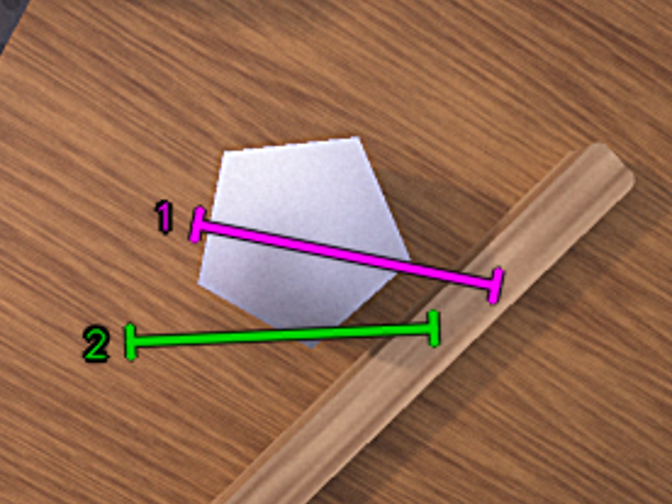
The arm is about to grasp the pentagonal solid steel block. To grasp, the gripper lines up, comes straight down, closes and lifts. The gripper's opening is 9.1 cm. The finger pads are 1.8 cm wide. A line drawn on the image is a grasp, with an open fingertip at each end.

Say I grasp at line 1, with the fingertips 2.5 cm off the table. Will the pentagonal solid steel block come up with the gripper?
Yes.
